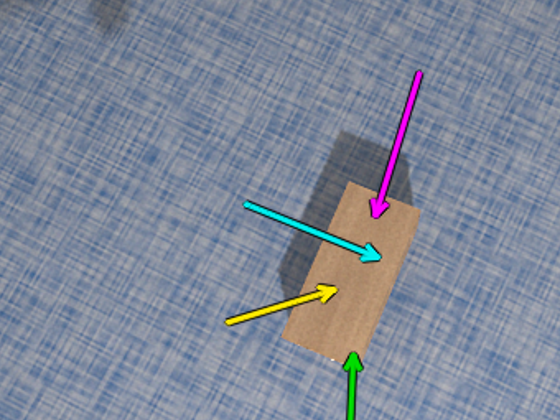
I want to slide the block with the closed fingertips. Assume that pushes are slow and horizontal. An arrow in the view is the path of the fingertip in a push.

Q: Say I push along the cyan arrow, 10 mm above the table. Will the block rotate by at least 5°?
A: Yes.
